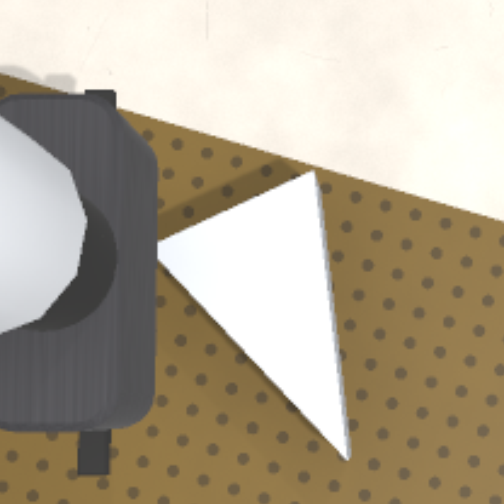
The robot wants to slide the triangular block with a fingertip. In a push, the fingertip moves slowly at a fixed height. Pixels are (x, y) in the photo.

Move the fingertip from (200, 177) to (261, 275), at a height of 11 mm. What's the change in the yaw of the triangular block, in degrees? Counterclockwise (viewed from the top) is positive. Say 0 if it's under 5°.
0

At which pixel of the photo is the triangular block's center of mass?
(274, 296)

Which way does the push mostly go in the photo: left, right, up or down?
down
